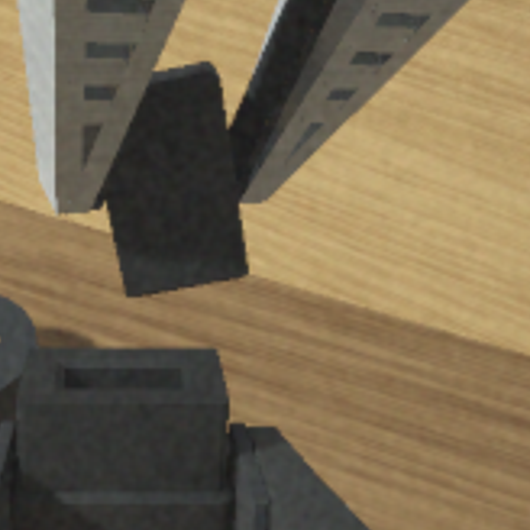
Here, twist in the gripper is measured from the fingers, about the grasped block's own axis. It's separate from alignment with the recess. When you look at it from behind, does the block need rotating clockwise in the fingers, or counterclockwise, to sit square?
counterclockwise

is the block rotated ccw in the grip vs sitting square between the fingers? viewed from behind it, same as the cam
no

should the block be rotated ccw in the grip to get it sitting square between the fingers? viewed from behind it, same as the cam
yes

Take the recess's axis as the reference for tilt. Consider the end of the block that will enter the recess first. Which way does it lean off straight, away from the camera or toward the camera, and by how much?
Away from the camera, 7°

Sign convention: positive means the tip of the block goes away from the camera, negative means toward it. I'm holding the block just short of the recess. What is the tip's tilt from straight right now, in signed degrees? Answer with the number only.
7

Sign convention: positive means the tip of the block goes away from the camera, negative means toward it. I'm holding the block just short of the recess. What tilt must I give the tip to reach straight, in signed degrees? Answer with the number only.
-7

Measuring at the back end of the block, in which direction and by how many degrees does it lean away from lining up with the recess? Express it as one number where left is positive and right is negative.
+11°

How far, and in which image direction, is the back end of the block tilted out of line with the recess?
11° to the left

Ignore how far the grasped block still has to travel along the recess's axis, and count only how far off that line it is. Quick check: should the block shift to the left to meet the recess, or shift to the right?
It should shift to the left.
